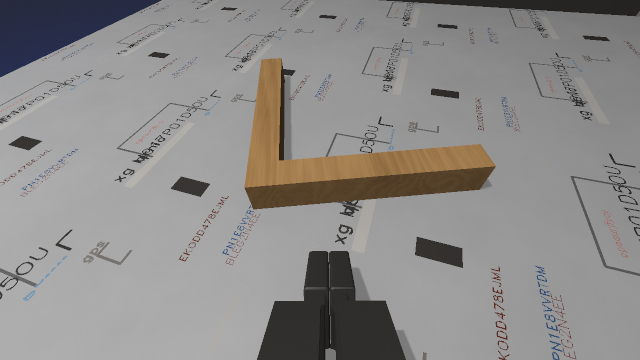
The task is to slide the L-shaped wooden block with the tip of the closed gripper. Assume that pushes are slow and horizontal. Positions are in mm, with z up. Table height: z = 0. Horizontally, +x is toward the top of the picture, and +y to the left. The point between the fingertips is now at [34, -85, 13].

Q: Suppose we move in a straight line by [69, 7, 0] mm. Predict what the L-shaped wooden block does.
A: It slides along with almost no turn.

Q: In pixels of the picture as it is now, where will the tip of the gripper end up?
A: [315, 165]

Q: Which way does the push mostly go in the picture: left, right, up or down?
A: up

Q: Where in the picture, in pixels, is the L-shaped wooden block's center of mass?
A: [314, 140]

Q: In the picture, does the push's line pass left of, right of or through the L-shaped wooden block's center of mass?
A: Through it
